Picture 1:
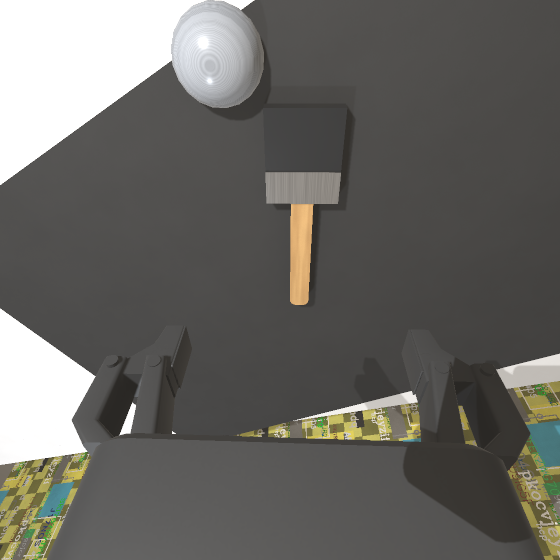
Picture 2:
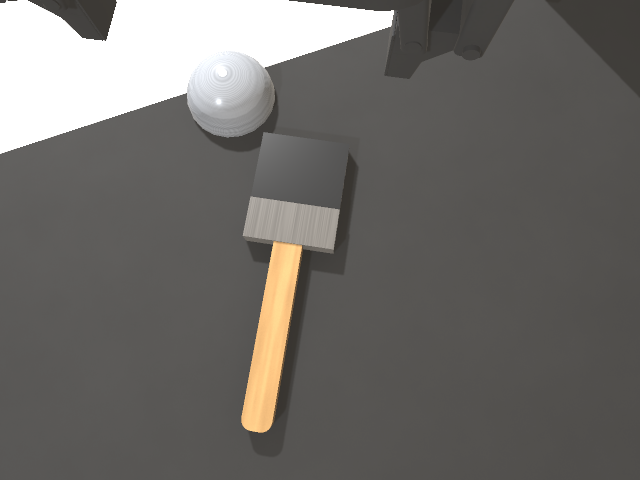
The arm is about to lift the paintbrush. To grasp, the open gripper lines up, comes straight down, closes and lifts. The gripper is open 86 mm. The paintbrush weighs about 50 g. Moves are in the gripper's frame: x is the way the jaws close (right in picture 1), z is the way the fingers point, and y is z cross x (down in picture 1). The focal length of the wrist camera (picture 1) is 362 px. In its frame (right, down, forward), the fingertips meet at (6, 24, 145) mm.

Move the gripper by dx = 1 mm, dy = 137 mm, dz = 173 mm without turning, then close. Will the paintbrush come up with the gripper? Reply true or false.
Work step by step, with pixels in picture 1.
Open fingertips: (254, 299) and (339, 300)
Their height above the table: 6 mm
Way in: clear.
The fingers overlap it by 6 mm from their tips.
Width at the pads: 17 mm
Once gripped, the pads press on it head-on.
Weight: about 50 g
Center of mass: (302, 197), 111 mm horizontally from the middle of where it's gripped
The pads can hold that.
Answer: true

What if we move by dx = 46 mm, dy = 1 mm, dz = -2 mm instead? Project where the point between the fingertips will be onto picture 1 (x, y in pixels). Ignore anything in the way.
(414, 347)

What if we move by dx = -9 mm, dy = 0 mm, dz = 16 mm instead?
(275, 310)

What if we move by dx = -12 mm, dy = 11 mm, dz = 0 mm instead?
(268, 357)

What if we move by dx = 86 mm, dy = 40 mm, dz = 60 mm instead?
(442, 309)
